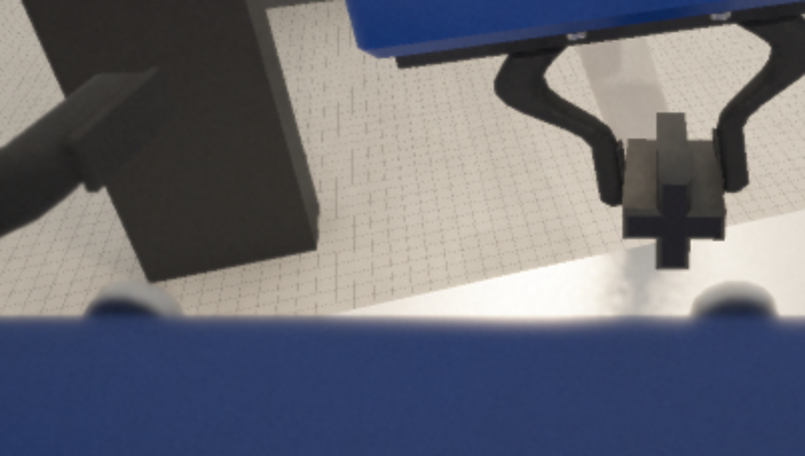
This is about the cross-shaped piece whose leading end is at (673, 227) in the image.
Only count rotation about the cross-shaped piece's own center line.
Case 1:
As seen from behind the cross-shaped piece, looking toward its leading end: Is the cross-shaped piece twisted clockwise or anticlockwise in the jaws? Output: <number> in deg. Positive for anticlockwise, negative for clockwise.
9
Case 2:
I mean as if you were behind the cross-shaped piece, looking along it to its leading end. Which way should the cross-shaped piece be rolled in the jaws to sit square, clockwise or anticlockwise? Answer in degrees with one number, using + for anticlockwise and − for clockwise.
-9
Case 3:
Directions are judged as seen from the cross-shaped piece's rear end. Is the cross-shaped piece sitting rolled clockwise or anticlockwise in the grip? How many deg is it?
9° anticlockwise
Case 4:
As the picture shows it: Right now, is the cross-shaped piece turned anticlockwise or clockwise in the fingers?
Clockwise
